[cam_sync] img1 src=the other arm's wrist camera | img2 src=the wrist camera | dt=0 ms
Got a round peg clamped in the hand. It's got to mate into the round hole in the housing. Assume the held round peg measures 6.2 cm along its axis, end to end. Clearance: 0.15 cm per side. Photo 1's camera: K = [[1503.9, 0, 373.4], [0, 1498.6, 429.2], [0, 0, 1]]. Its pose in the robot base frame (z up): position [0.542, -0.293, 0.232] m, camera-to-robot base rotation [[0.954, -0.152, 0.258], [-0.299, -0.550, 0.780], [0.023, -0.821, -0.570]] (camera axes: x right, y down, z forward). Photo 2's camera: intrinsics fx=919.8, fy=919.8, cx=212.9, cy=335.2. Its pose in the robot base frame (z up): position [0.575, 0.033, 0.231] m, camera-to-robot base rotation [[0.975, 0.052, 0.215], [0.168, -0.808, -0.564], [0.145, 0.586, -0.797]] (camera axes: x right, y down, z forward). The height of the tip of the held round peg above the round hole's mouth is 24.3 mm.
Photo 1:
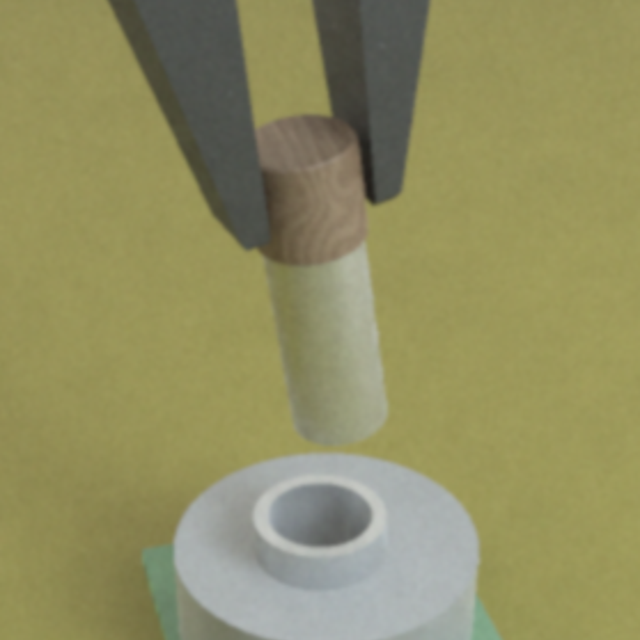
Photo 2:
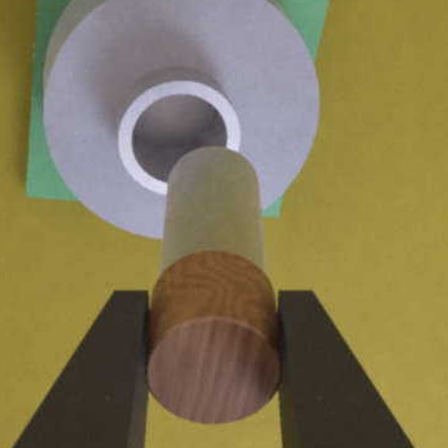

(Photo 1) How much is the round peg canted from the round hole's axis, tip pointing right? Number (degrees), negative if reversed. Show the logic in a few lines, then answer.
Tip at (340, 415)
50 mm back along its center line: (306, 201)
If it were straight, that would be at (342, 192)
The difference has a component of 35.9 px left
At about 5.45 px/mm, that's 35.9 / 5.45 = 6.6 mm
Its back end leans asin(6.6 / 50) = 8° that way, so its tip points right
Answer: 8
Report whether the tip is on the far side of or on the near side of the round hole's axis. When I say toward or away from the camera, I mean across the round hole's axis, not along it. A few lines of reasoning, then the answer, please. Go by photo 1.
Photo 1: tip at (340, 415), round hole at (320, 514)
Photo 2: tip at (213, 188), round hole at (179, 140)
Let g be the gap along the axis, d the offset away from photo 1's camera, and s the offset to the right in photo 1
s ≈ 3.9 mm
In photo 1 it looks 20.1 mm out along the axis: 0.79 g + 0.62 d = 20.1
In photo 2 it looks 11.4 mm out along the axis: 0.42 g - 0.7 d + 0.57 s = 11.4
Solving: g = 24.3 mm, d = 1.5 mm
Answer: Far side
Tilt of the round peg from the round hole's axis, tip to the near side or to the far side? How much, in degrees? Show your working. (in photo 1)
If it were straight, the round peg would be seen about 56° from end-on
It's seen about 53° from end-on
Its back end leans 56 - 53 = 3° to the near side, so its tip points to the far side
Answer: 3° to the far side
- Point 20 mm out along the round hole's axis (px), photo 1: (320, 437)
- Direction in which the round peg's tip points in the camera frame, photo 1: [0.11, 0.78, 0.62]
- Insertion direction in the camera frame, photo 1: [-0.02, 0.82, 0.57]
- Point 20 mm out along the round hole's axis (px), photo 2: (190, 179)
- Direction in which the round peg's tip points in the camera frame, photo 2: [0.00, -0.59, 0.81]
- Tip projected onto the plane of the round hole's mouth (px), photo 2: (198, 140)
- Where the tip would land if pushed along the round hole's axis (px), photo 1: (338, 509)
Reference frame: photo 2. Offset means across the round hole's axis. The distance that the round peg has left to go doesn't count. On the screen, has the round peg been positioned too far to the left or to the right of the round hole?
It has been positioned too far to the right.
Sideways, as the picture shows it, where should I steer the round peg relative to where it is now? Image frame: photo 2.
Further left
